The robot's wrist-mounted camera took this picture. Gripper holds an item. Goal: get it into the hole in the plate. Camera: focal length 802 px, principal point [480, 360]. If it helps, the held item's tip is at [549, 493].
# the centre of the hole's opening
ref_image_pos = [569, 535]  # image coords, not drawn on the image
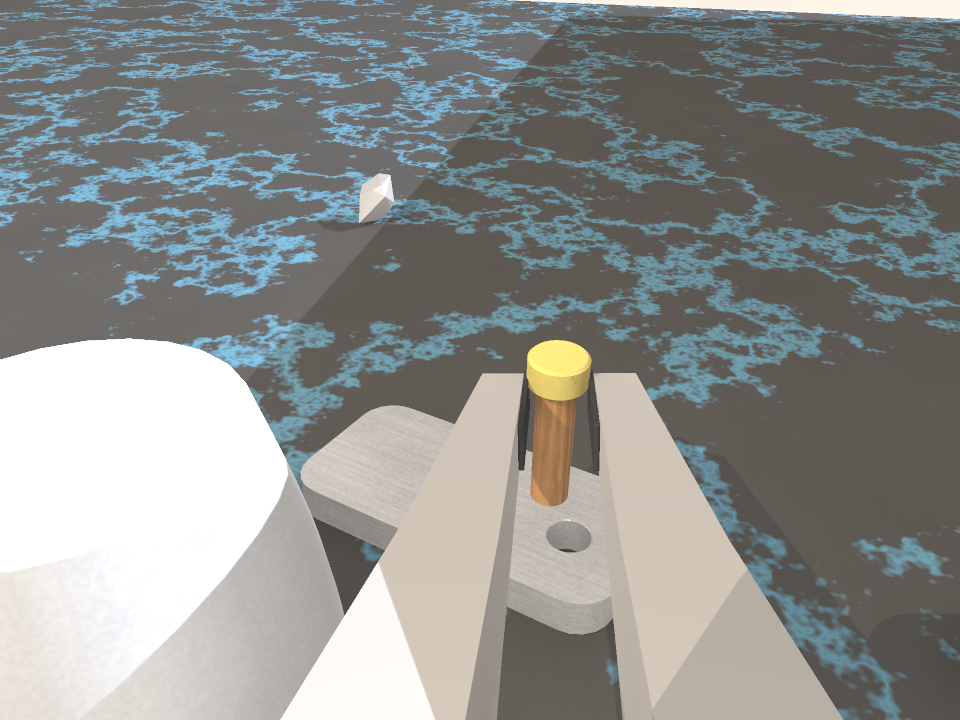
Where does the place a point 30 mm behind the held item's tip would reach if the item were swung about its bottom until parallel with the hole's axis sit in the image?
[558, 353]
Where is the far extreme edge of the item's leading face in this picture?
[550, 480]
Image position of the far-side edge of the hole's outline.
[570, 520]
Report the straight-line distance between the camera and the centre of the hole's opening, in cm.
15.1 cm
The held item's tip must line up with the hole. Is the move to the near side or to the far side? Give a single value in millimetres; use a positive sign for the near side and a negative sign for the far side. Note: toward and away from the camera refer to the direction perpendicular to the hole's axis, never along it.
4.3
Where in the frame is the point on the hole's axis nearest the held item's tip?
[571, 511]
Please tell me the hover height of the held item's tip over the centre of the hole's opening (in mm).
5.9 mm
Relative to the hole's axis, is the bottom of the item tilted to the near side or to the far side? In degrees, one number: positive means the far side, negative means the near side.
2.7
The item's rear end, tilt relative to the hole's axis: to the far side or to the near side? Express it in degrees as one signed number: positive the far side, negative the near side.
-2.7
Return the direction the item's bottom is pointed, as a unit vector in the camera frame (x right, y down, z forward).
[-0.01, 0.83, 0.56]
